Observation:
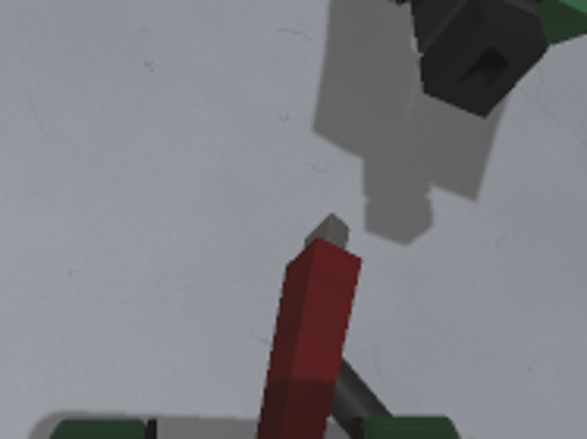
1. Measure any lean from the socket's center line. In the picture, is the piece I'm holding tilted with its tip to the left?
No
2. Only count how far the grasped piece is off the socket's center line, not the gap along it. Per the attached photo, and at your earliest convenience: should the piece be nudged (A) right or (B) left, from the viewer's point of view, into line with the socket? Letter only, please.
A
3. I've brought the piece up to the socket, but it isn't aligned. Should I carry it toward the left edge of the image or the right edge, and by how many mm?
The right edge, 20.6 mm
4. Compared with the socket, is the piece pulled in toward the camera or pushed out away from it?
Pushed out
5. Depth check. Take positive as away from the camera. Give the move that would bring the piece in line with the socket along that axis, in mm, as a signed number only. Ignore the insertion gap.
-17.0
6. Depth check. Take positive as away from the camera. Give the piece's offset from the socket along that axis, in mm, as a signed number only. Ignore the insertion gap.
+17.0
